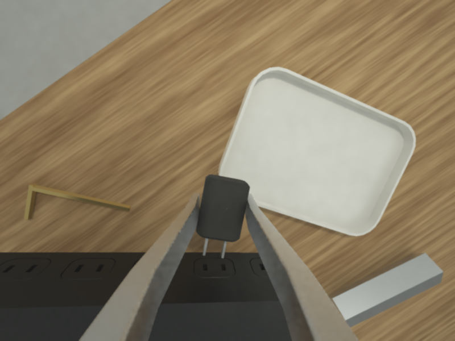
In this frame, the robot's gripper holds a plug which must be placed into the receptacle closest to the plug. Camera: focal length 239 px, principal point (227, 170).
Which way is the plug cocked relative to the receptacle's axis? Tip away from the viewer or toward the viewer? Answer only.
toward
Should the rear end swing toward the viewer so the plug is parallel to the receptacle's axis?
yes
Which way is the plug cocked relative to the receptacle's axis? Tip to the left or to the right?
left
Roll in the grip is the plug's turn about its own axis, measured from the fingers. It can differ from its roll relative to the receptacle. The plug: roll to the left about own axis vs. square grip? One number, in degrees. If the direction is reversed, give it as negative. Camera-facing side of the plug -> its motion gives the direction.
-4
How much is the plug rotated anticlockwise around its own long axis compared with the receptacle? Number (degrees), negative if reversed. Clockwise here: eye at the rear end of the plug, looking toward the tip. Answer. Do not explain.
-3
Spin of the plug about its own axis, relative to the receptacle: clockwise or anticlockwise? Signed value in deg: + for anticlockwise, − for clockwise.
-3
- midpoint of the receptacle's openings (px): (214, 267)
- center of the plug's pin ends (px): (213, 255)
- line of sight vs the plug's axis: 66 degrees
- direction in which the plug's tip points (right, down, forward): [-0.19, 0.98, 0.08]
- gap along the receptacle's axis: 9 mm
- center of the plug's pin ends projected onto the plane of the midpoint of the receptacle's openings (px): (212, 266)
